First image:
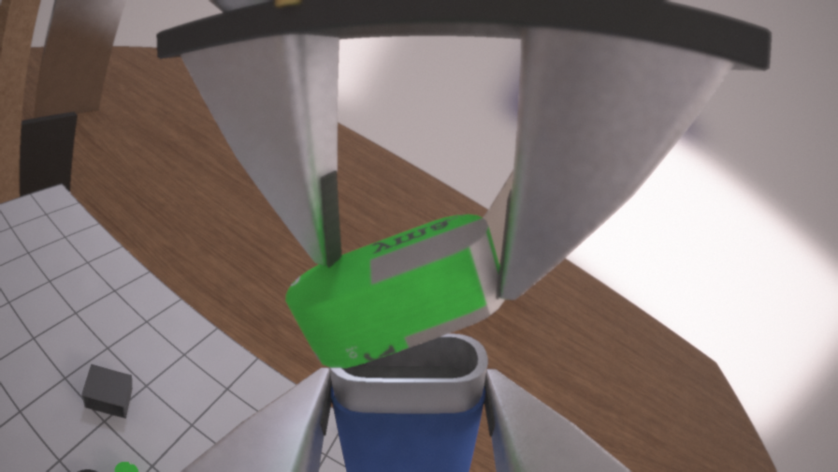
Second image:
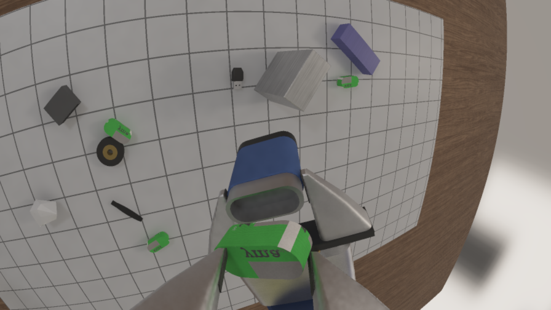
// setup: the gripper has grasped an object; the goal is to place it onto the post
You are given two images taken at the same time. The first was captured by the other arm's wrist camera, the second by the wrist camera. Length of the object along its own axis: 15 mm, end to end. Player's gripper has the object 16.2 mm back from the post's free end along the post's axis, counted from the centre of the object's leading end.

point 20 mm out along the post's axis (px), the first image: (408, 287)
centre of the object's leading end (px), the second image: (267, 239)
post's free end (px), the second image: (264, 206)
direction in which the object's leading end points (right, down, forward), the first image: [0.33, 0.88, 0.34]
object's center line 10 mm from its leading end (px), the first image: (392, 278)

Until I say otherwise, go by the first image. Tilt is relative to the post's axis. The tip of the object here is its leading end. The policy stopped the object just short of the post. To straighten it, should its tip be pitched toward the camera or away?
Its tip should be pitched away from the camera.
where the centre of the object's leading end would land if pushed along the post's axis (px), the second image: (268, 215)

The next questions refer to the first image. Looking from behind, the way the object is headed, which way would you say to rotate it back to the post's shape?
Clockwise.

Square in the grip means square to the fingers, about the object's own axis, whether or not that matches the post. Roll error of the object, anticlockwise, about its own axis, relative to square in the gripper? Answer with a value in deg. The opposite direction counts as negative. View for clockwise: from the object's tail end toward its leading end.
27
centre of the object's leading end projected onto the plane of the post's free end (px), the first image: (408, 374)
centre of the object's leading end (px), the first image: (409, 319)
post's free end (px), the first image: (408, 356)

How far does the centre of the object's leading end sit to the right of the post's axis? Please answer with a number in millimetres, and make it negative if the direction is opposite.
0.2

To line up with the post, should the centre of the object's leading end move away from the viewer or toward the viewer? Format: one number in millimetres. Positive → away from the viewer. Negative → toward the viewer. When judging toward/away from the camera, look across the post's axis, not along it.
6.1

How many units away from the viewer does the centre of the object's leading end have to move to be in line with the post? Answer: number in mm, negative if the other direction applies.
6.1

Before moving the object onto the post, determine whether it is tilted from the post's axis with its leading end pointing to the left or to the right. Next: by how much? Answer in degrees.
right, 20°

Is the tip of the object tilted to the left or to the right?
The tip is tilted to the right.

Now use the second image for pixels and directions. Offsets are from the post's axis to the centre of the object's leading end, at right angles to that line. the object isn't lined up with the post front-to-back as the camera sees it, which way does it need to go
forward, toward the camera

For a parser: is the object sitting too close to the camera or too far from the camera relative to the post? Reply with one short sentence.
It is too far from the camera.

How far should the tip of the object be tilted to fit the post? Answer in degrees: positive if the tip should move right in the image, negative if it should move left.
-20°
